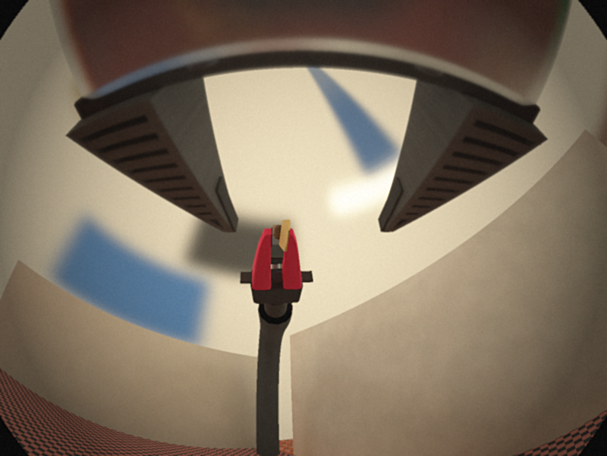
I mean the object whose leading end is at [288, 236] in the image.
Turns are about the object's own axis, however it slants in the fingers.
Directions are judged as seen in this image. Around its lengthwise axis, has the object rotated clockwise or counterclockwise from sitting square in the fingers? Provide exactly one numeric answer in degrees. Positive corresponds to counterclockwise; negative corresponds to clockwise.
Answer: -7

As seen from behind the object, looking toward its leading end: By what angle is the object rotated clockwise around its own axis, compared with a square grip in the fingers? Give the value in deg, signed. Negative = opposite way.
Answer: -7

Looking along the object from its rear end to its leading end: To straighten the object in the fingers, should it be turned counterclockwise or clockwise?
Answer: clockwise

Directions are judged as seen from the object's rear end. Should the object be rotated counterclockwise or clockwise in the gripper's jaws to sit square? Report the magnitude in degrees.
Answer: clockwise, 7°

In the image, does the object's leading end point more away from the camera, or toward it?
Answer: toward
